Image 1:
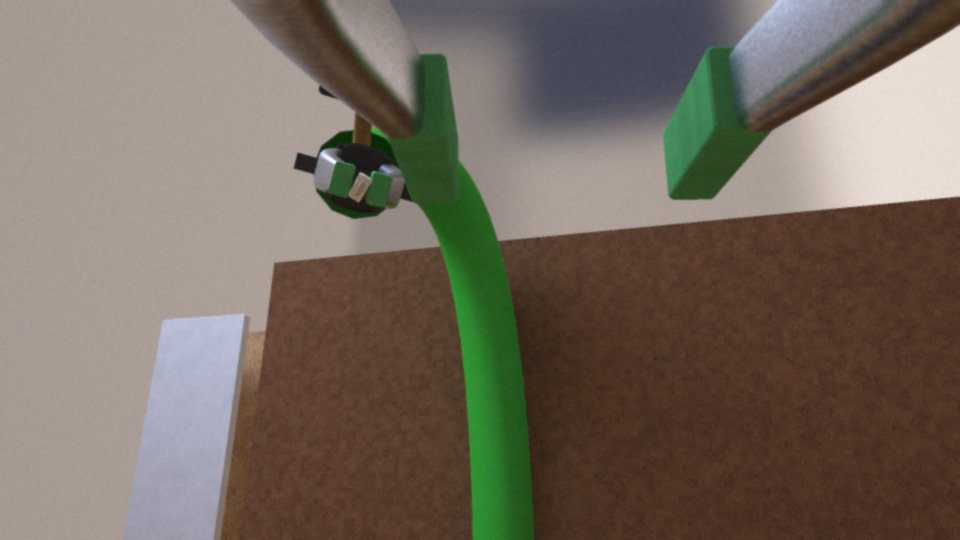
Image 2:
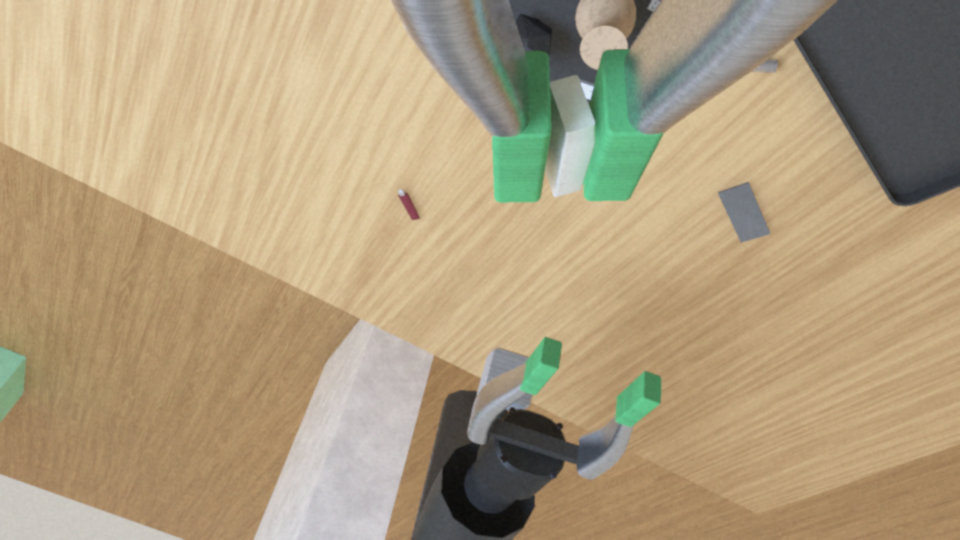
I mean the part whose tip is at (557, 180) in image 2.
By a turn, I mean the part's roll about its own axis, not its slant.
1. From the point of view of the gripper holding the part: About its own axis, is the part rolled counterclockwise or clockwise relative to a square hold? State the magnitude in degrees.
Counterclockwise, 16°
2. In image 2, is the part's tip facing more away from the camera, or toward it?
Away
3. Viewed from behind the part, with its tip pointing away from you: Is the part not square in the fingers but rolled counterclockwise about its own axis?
Yes
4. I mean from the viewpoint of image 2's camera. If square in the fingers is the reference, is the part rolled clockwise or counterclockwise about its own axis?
Counterclockwise
